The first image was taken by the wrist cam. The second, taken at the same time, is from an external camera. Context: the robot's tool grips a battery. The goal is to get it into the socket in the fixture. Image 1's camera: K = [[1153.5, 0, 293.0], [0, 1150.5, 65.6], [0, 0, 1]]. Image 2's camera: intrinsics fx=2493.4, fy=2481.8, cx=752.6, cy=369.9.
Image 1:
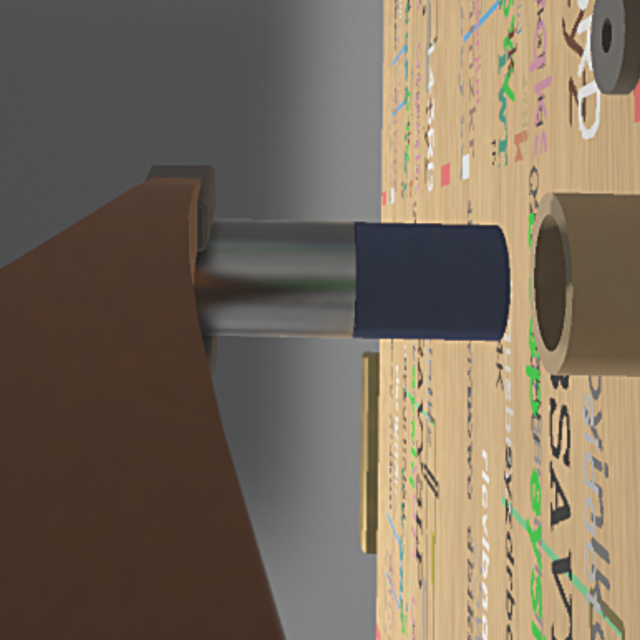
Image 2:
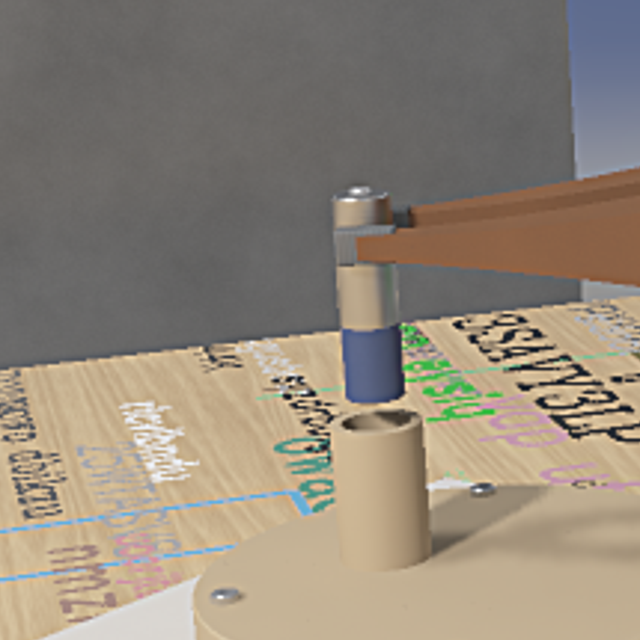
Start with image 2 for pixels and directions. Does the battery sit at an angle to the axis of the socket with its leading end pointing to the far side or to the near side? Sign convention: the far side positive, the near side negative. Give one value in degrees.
0
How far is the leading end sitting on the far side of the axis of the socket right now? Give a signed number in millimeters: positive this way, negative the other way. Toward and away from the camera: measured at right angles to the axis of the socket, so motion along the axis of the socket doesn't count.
-0.1
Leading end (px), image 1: (500, 282)
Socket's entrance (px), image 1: (549, 282)
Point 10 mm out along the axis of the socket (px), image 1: (469, 280)
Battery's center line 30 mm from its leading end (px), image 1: (259, 277)
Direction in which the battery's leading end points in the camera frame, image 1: [1.00, 0.02, 0.01]
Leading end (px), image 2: (375, 396)
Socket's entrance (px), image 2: (376, 421)
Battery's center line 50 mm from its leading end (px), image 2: (360, 193)
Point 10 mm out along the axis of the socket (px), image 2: (372, 381)
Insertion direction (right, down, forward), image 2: [0.03, 0.96, 0.27]
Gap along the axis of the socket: 6.2 mm
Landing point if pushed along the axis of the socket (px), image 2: (377, 421)
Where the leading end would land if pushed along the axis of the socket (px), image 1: (550, 283)
